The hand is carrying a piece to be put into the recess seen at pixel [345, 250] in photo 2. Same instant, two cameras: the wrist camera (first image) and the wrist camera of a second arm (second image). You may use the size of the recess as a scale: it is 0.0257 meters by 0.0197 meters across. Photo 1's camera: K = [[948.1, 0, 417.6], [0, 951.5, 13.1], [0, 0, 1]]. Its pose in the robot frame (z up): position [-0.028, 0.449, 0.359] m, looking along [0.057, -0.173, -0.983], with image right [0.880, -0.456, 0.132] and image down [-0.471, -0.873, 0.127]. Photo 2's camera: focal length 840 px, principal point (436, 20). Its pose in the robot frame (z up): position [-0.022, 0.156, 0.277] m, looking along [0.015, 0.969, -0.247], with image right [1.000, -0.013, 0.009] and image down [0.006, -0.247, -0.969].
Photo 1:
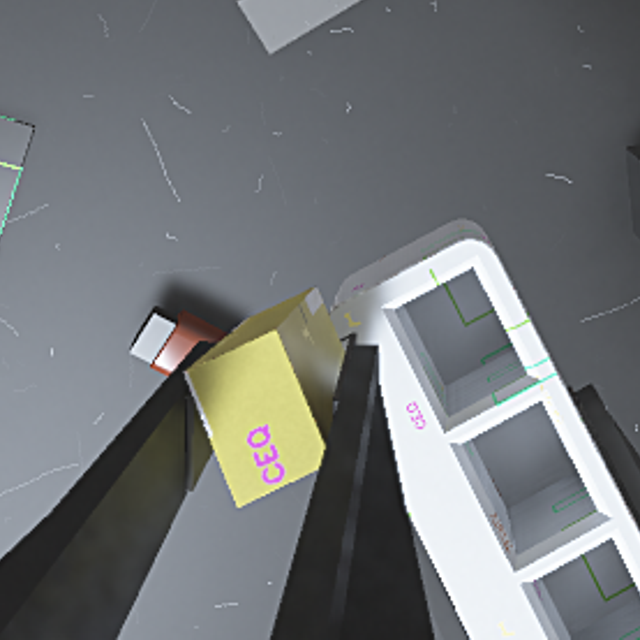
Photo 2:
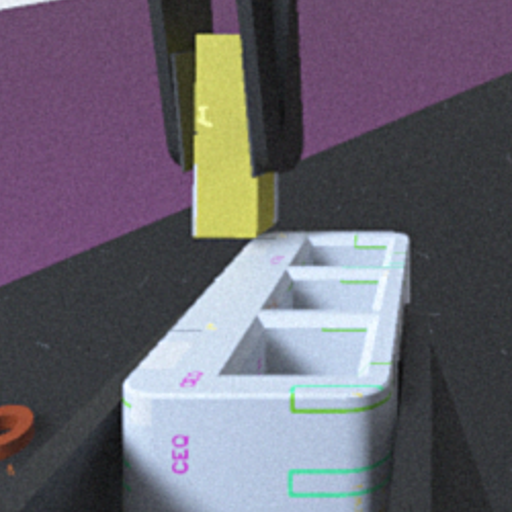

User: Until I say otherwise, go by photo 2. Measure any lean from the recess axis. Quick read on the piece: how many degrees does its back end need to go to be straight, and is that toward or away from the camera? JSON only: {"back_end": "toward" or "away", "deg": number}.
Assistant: {"back_end": "toward", "deg": 3}
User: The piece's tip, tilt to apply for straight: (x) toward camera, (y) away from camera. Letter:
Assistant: y
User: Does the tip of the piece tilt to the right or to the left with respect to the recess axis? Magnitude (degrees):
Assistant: Left, 1°
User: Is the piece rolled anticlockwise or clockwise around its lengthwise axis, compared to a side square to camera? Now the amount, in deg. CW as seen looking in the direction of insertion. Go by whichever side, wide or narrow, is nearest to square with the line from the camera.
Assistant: Clockwise, 16°
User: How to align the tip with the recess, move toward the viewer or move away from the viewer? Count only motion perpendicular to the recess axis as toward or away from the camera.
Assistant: Toward
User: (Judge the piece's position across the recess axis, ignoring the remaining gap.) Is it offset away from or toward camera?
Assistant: Away
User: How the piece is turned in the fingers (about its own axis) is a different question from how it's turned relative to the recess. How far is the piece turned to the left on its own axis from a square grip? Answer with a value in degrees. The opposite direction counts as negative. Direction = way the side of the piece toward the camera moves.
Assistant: -25
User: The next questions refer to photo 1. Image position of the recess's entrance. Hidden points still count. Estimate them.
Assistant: (461, 343)
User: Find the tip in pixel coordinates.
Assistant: (302, 351)
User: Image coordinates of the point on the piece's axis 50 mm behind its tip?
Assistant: (259, 414)
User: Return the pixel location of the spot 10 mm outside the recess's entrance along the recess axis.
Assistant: (463, 355)
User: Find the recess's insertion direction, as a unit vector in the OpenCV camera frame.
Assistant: [0.00, 0.11, 0.99]
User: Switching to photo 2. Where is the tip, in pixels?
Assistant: (236, 229)
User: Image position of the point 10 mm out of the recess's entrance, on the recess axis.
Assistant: (345, 210)
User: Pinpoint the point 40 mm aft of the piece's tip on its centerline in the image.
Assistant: (239, 80)
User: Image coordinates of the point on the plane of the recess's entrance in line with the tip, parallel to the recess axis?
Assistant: (236, 236)
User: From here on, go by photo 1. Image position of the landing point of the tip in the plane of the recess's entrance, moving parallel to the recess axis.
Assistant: (303, 349)
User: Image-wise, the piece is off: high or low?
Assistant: Low
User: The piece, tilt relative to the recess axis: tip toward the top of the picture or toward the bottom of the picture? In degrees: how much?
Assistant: Down, 2°
